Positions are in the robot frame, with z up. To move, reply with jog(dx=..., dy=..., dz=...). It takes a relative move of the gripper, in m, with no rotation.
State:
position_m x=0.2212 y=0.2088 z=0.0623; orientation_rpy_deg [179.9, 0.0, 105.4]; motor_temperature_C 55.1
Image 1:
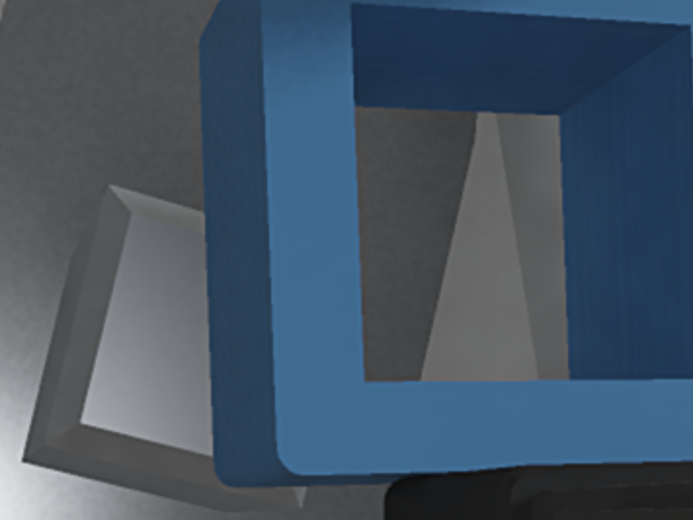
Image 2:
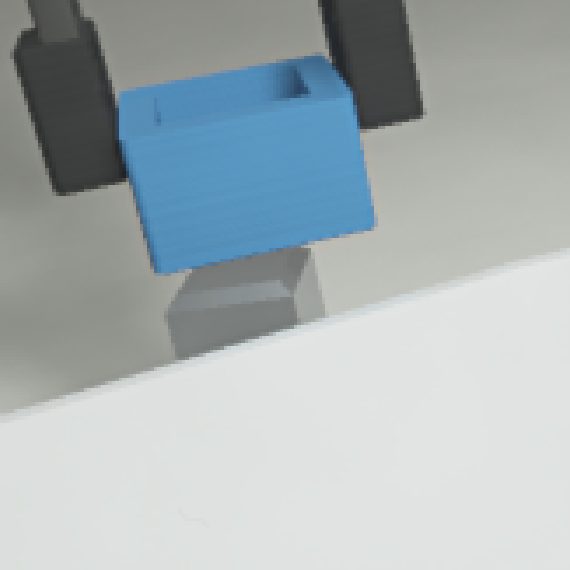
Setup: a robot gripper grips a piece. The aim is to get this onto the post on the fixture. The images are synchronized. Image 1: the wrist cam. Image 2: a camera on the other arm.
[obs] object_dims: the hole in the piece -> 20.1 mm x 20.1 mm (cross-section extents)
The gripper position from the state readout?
x=0.2212 y=0.2088 z=0.0623
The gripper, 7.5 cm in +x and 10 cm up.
jog(dx=0.0750, dy=0.0000, dz=0.1000)
